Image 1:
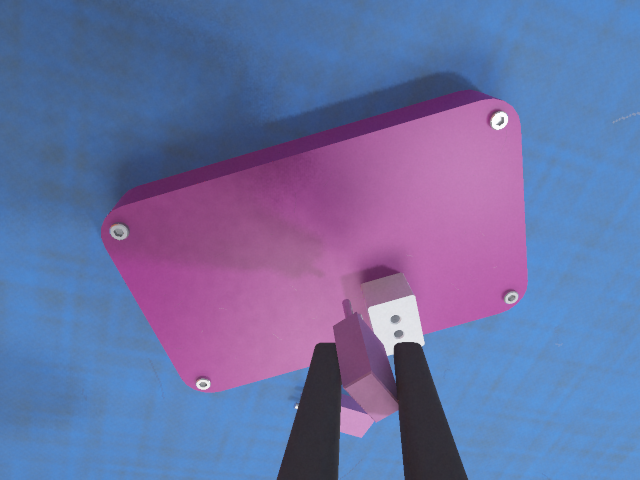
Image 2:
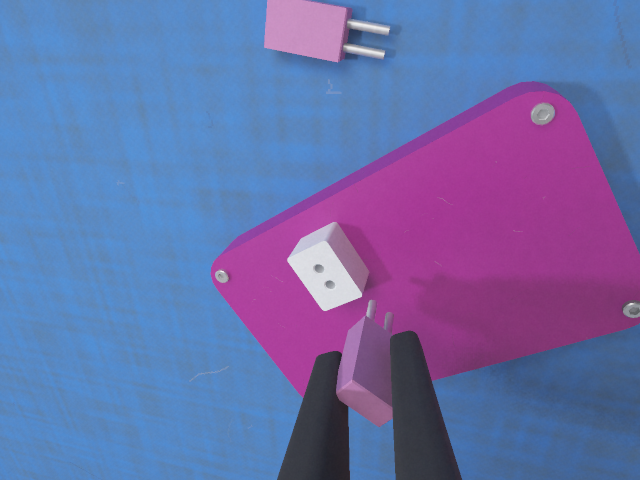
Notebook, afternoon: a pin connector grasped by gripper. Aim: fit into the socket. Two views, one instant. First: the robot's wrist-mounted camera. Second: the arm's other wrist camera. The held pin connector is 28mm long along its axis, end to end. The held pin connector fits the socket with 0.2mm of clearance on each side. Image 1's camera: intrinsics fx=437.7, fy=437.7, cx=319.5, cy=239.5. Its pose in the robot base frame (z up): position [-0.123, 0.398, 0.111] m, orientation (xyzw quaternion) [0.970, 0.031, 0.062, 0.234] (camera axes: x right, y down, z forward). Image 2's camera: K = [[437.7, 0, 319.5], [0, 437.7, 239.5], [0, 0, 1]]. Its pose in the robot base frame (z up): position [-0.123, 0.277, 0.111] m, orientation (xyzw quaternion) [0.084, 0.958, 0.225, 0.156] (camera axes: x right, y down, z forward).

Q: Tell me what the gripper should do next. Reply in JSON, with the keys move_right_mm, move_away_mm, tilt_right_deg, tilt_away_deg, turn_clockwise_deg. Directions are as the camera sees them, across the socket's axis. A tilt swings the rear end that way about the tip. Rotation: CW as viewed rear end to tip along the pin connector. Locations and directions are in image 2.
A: {"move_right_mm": -15.4, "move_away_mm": -0.7, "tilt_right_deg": -3, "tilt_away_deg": -1, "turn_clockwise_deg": 20}
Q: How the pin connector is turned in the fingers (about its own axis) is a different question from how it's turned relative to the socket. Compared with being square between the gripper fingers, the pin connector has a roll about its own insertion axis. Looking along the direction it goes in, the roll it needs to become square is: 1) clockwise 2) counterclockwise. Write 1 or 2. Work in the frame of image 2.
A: 1
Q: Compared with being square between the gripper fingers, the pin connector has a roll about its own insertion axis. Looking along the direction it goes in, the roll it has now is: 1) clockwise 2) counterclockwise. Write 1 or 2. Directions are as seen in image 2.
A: 2
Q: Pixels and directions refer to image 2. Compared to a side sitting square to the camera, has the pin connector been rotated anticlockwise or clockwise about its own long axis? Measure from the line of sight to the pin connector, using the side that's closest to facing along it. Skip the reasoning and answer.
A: Clockwise
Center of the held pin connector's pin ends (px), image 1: (352, 309)
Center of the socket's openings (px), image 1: (397, 327)
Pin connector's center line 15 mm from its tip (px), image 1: (362, 350)
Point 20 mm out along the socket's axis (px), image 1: (421, 385)
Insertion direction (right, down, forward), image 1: [-0.10, -0.46, 0.88]
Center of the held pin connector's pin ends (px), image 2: (381, 309)
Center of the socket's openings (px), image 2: (324, 277)
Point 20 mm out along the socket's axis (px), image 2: (300, 328)
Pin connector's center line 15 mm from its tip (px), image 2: (374, 354)
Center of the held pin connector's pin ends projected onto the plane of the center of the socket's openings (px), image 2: (383, 301)
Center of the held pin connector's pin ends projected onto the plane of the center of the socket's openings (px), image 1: (349, 301)
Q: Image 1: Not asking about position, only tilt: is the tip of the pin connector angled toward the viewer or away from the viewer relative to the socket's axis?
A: Away
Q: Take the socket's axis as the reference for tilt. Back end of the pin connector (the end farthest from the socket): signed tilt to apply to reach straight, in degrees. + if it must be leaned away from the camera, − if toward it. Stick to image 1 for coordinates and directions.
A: 3°
